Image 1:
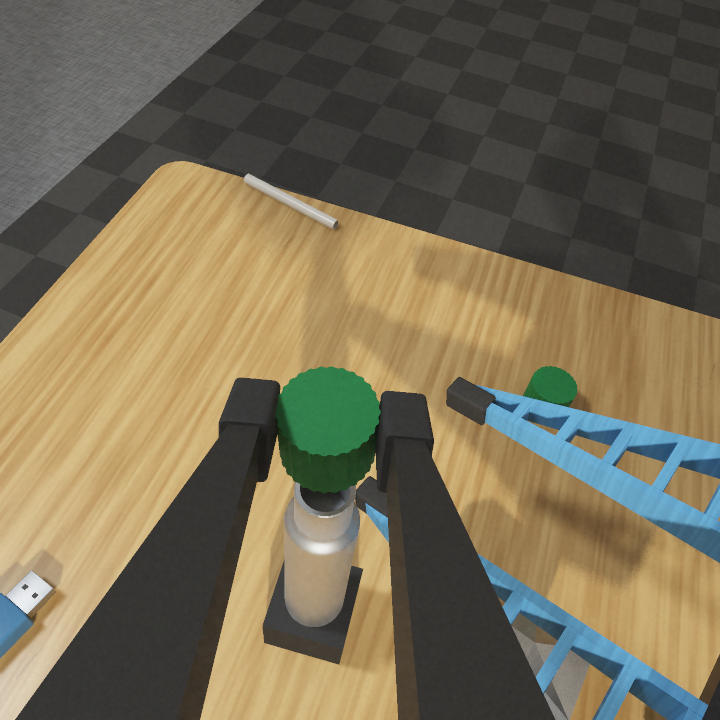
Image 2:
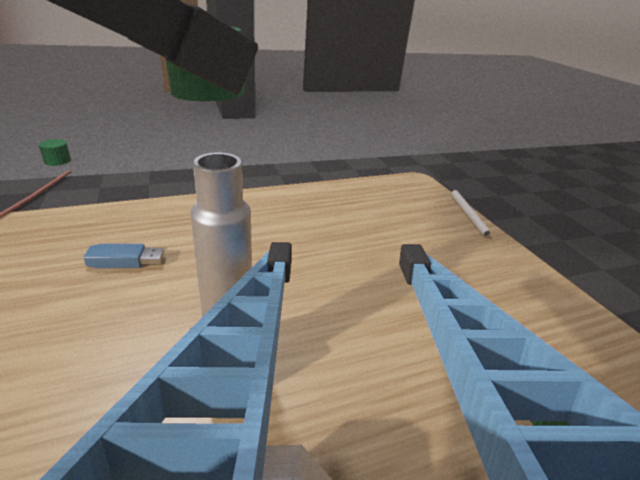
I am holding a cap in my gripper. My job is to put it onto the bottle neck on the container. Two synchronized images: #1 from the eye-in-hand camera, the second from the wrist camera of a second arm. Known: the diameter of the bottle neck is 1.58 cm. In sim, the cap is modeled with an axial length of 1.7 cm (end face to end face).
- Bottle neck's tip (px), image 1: [325, 488]
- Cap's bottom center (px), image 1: [327, 449]
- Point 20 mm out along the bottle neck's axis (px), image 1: [329, 449]
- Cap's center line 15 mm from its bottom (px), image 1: [327, 414]
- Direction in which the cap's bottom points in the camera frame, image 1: [-0.04, 0.59, 0.81]
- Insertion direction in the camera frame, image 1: [-0.09, 0.60, 0.79]
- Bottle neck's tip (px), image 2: [217, 161]
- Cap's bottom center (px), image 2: [208, 92]
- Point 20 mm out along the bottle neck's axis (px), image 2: [213, 100]
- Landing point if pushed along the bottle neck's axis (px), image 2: [213, 161]
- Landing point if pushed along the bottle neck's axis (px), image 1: [323, 492]
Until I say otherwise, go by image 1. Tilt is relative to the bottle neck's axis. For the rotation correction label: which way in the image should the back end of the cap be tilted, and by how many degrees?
Right, 3°
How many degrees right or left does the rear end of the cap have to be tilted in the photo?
3° right.
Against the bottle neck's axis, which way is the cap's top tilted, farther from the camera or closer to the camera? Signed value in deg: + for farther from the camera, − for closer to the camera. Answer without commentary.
-1
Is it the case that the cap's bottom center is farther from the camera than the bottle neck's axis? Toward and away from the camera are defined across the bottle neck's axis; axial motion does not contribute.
No
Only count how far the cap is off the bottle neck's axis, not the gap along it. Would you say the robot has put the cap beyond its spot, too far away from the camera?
No
